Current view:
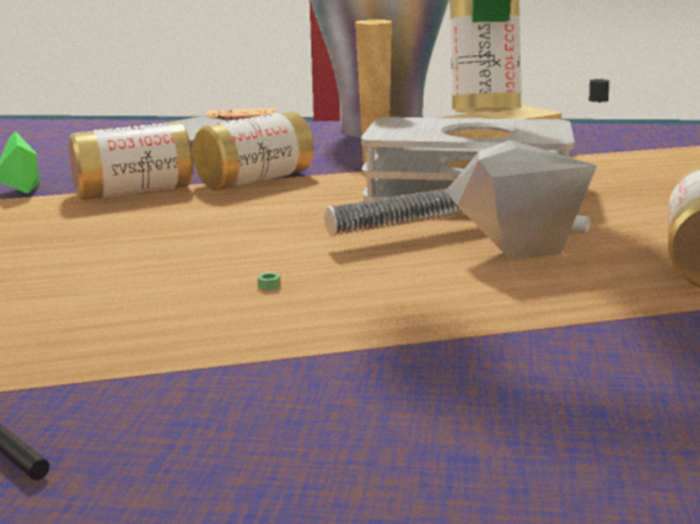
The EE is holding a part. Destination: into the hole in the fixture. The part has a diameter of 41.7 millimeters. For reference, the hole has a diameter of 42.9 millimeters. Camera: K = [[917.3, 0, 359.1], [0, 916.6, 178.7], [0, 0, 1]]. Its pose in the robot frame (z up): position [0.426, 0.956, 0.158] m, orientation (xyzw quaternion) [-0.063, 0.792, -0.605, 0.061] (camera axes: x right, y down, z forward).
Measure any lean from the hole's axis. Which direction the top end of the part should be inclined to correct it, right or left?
It should be inclined to the right.
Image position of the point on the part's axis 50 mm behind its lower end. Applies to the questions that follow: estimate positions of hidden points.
(484, 28)
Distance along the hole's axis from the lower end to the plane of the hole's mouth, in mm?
12 mm
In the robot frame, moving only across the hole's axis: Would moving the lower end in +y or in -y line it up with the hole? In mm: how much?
Can't tell exactly from this view: somewhere between 12 mm -y and 3 mm +y. A closer look or another angle would help.
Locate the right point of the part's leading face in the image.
(518, 110)
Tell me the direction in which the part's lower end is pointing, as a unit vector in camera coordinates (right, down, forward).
[0.03, 1.00, 0.05]
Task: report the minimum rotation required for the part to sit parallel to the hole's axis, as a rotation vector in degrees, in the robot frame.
[-12, -3, 0]
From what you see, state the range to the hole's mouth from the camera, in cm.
56.4 cm
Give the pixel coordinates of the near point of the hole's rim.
(478, 137)
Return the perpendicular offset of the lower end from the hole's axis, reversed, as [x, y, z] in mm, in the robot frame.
[4.6, -1.6, 0.0]
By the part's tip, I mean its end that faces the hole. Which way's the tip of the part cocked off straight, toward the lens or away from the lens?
Toward
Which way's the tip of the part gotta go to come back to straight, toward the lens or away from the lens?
Away
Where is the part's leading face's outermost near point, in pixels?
(486, 111)
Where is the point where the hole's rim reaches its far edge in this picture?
(479, 123)
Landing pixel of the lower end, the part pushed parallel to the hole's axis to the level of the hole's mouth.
(486, 130)
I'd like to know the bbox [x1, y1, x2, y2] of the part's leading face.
[455, 110, 517, 112]
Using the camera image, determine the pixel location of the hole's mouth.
(478, 130)
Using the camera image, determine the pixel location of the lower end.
(486, 111)
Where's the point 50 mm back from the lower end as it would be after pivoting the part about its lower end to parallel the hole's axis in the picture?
(488, 28)
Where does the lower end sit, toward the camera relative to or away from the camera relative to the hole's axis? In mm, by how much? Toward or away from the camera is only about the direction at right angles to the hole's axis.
Can't tell exactly from this view: somewhere between 9 mm toward and 6 mm away. A closer look or another angle would help.
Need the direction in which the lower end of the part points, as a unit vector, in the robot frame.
[-0.04, 0.21, -0.98]
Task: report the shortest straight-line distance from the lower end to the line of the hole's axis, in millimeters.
5 mm
